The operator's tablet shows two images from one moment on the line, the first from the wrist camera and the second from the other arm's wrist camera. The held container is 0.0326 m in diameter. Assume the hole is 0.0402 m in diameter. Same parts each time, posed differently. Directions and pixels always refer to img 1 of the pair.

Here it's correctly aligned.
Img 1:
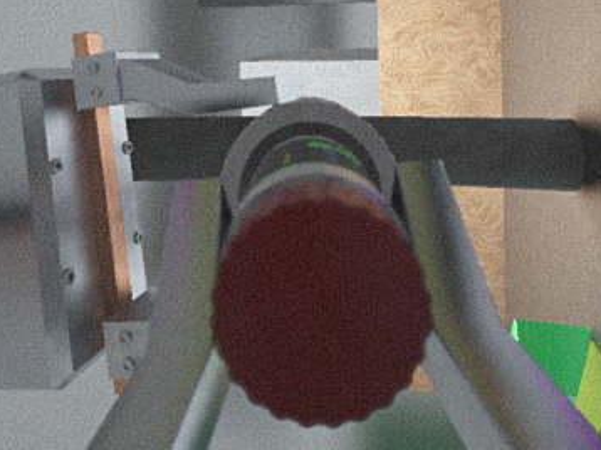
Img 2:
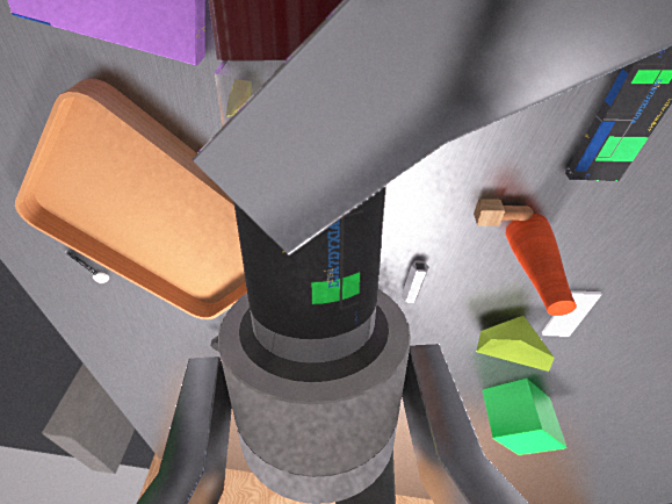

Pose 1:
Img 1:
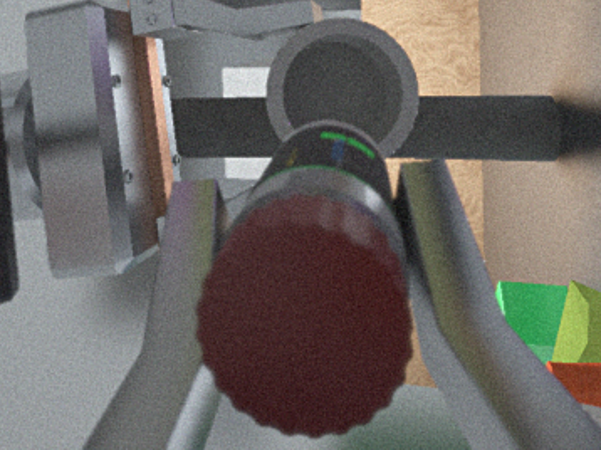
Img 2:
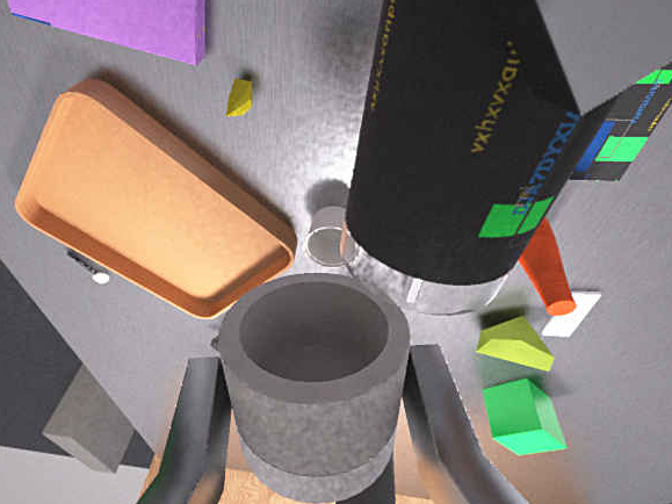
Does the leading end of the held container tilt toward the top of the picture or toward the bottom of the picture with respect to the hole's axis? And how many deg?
8 degrees up
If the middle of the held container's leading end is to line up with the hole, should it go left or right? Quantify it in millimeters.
7 mm right
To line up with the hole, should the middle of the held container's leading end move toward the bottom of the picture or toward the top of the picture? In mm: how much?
23 mm up
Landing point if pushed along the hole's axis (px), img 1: (322,164)
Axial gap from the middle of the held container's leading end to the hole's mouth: 25 mm

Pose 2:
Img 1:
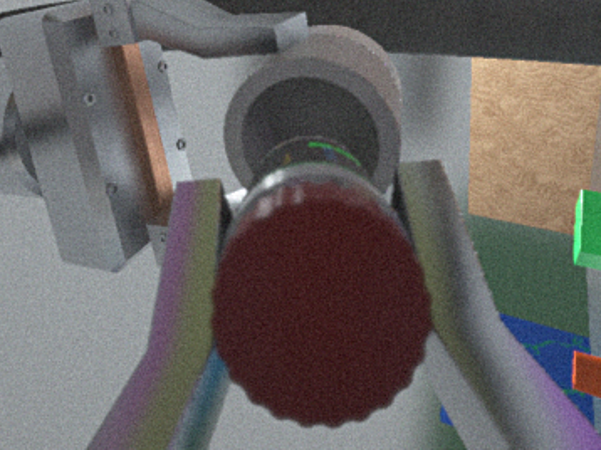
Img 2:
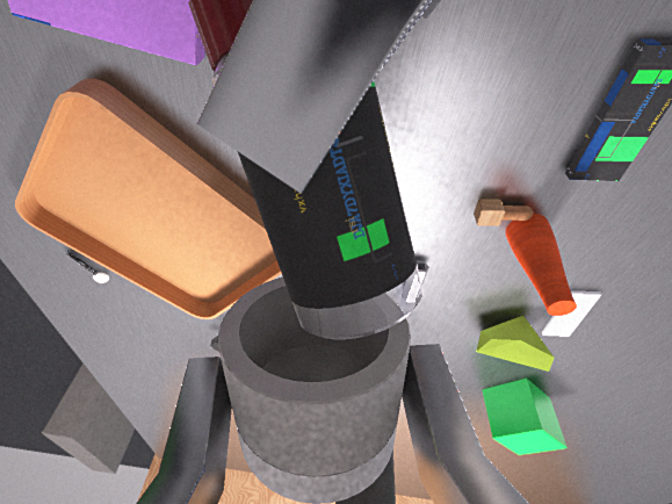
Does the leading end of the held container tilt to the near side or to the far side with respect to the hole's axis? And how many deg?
20 degrees to the far side
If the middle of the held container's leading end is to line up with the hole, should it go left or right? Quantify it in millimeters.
5 mm left
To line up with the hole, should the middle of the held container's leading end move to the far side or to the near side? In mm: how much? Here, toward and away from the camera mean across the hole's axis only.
11 mm to the near side
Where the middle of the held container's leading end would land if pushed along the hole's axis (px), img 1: (313,184)
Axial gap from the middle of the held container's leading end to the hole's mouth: 5 mm
